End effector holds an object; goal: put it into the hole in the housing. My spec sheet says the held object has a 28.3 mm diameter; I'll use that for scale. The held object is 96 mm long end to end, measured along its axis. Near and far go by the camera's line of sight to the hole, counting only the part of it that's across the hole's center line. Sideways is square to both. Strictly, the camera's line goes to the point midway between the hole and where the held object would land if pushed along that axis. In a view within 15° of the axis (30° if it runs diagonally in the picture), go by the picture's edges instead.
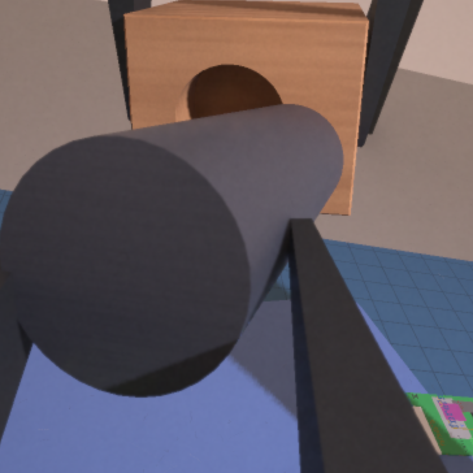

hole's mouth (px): x=230, y=121
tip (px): x=288, y=160
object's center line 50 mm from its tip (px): x=236, y=194
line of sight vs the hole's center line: 17 degrees
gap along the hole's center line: 7 mm
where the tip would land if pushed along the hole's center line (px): x=289, y=152
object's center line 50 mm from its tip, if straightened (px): x=269, y=244
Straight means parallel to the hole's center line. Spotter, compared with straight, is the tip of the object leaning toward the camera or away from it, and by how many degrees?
Away from the camera, 7°
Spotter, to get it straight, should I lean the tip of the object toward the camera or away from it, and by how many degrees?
Toward the camera, 7°
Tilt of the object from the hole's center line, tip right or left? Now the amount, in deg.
right, 10 degrees
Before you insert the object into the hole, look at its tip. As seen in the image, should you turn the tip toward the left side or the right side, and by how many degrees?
The left side, 10 degrees
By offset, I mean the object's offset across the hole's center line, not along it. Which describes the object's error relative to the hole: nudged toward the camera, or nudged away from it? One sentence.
It's nudged away from the camera.
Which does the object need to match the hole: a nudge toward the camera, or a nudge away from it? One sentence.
It needs a nudge toward the camera.
